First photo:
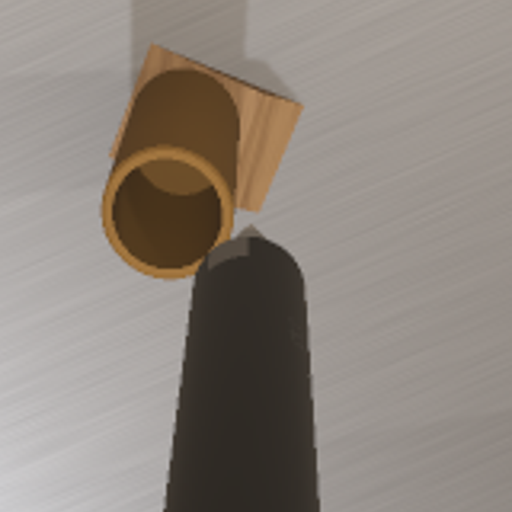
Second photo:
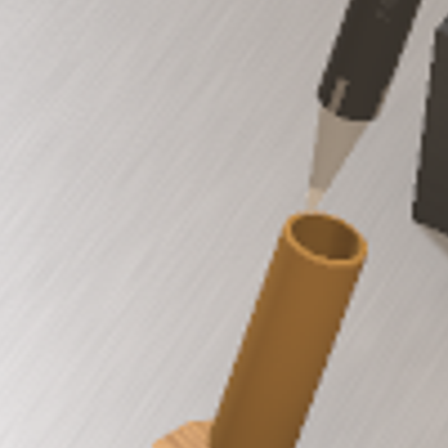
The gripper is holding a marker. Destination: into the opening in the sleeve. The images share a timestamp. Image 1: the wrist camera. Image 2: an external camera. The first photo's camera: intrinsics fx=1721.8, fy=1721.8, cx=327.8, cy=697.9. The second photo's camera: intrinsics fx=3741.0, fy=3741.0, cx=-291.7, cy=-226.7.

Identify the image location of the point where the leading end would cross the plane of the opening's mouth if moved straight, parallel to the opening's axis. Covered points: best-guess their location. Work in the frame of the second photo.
[293, 255]
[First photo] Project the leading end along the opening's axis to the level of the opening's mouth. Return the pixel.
[251, 208]
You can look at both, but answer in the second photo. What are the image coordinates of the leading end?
[308, 212]
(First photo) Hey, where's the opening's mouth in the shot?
[167, 214]
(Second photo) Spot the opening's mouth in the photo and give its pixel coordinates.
[326, 237]
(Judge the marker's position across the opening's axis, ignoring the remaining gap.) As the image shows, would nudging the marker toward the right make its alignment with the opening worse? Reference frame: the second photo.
No
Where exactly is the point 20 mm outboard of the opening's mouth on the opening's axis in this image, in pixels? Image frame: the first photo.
[158, 261]
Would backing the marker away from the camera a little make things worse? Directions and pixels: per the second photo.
No
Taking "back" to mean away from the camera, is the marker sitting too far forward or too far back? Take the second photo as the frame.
too far forward
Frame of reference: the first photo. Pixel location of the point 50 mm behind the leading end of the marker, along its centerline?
[246, 374]
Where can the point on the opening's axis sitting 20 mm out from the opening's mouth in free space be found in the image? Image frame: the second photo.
[358, 150]
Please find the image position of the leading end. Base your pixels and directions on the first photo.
[251, 229]
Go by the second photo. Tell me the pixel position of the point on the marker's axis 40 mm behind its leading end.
[374, 31]
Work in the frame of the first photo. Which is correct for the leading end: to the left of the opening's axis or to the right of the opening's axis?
Right
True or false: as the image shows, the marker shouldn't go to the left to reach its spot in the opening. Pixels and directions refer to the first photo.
False
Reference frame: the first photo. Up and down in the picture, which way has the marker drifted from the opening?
Up
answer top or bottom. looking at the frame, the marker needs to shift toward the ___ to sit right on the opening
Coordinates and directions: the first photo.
bottom
